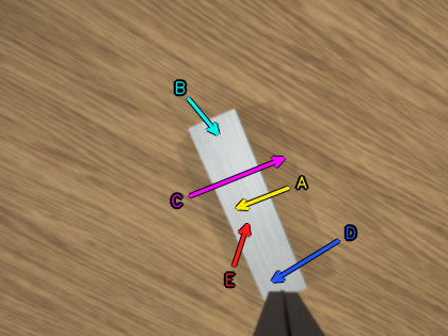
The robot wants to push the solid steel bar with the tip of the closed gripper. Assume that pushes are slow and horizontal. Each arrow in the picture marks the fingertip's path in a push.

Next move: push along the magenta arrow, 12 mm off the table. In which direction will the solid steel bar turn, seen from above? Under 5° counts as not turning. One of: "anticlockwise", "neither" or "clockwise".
clockwise
